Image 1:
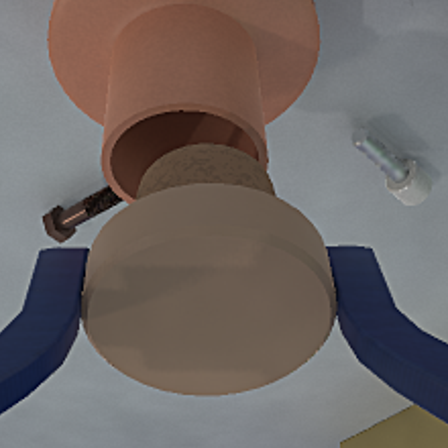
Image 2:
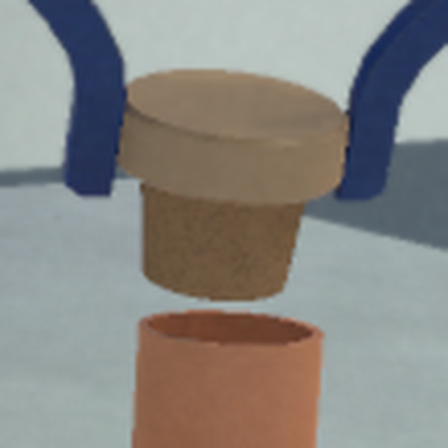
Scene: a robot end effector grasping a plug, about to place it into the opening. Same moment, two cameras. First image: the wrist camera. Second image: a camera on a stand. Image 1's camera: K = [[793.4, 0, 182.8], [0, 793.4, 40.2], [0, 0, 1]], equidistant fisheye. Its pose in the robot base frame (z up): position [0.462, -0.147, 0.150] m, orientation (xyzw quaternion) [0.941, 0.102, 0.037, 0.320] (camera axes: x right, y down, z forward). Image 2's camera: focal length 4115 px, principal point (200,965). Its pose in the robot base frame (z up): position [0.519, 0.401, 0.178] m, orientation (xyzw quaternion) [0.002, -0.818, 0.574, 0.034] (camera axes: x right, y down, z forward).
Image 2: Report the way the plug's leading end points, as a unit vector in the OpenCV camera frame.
[-0.11, 0.87, 0.48]
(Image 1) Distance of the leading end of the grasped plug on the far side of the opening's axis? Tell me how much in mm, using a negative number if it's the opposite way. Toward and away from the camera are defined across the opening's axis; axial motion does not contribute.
-0.5
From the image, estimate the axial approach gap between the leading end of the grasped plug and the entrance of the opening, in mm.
8.4 mm
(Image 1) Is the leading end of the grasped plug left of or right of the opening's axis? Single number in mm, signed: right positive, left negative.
3.5
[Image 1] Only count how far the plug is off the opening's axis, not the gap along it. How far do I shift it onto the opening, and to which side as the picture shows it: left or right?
3.5 mm to the left
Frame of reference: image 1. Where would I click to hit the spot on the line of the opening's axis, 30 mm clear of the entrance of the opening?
(185,308)
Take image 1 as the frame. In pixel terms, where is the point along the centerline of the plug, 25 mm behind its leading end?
(208,308)
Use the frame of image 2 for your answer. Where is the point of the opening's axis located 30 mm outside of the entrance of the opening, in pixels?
(242,138)
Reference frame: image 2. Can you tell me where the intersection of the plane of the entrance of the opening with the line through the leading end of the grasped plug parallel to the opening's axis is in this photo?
(210,328)
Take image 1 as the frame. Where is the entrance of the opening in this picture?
(184,165)
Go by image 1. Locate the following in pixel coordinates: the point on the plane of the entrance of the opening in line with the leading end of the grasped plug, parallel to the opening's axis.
(204,162)
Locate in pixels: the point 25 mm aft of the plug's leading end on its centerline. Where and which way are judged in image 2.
(231,123)
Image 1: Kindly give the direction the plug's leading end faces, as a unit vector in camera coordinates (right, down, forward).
[0.01, -0.47, 0.88]
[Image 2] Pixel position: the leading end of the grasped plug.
(213,275)
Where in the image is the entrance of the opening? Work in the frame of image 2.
(231,328)
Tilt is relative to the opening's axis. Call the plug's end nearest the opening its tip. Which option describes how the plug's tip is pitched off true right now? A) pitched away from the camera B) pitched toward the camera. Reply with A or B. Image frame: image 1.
A
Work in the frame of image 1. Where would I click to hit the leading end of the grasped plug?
(205,199)
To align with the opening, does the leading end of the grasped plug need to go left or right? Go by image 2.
Right
